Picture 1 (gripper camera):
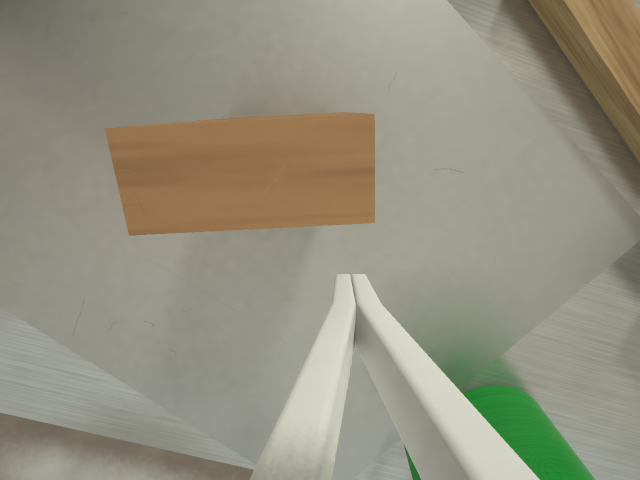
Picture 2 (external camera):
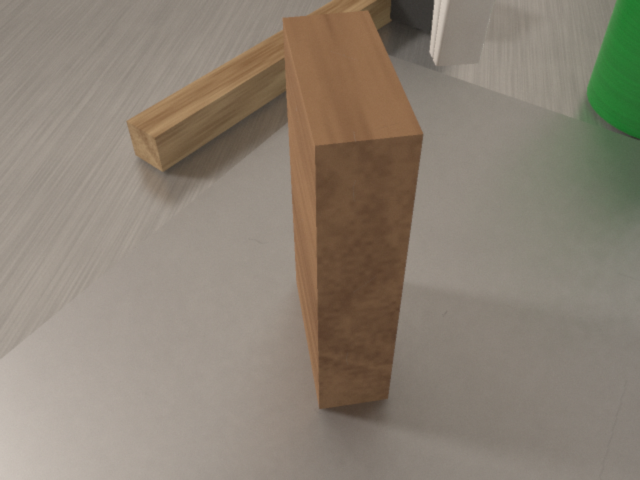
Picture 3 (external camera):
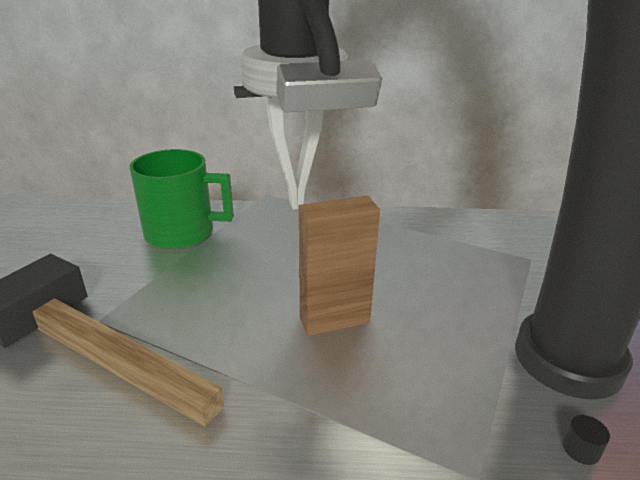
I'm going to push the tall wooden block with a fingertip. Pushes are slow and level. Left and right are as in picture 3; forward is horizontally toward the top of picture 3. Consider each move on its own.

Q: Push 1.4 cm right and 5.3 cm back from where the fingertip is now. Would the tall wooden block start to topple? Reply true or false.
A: true

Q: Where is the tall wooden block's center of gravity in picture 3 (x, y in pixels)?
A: (336, 267)

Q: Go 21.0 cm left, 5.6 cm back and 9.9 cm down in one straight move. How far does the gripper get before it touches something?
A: About 20.8 cm

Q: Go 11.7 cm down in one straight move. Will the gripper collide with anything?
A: Yes

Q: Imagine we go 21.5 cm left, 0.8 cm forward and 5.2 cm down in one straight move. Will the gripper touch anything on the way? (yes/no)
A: no

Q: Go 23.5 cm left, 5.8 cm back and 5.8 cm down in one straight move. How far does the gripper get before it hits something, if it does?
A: All the way
